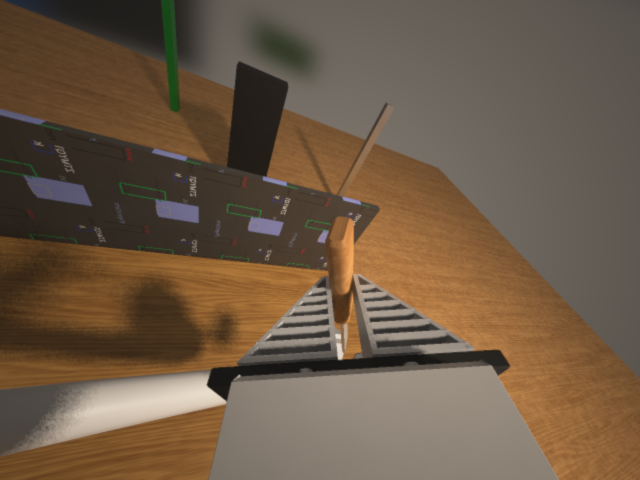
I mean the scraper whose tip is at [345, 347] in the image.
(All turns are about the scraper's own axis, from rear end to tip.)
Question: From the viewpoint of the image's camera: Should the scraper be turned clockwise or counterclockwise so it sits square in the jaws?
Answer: counterclockwise
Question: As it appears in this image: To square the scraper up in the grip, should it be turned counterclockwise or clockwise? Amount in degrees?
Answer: counterclockwise, 17.2 degrees
